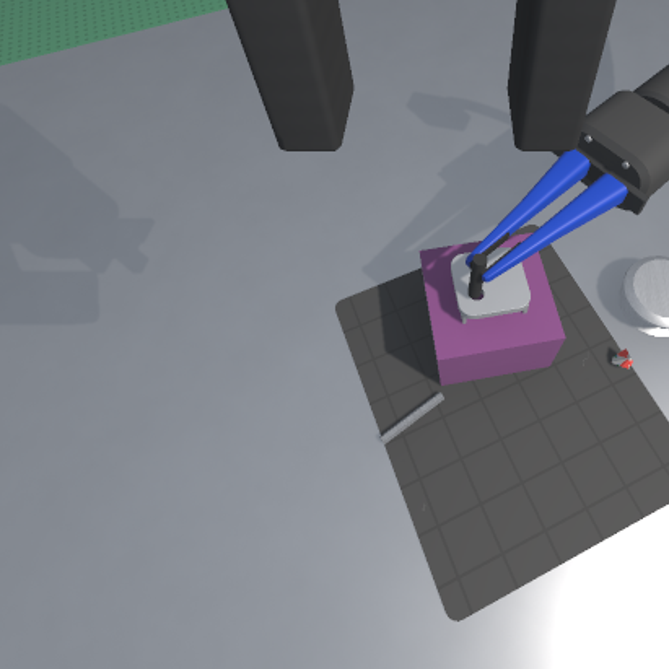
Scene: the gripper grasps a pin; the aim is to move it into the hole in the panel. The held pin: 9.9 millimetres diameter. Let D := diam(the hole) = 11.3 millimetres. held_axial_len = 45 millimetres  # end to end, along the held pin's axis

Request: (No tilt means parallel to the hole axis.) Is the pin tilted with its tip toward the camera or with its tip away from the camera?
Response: It's tilted 4° with its tip toward the camera.
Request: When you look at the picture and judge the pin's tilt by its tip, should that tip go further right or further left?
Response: The tip should go further right.
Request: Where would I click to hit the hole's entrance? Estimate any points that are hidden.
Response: [477, 293]
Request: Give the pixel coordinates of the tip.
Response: [474, 293]
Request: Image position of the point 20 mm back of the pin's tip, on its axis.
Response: [476, 278]
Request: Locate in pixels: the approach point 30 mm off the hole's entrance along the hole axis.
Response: [478, 274]
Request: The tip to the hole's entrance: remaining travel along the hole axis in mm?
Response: Hard to tell at this size: roughly 0 to 35 mm. A closer look would help.
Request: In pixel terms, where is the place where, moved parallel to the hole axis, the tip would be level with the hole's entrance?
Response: [474, 295]
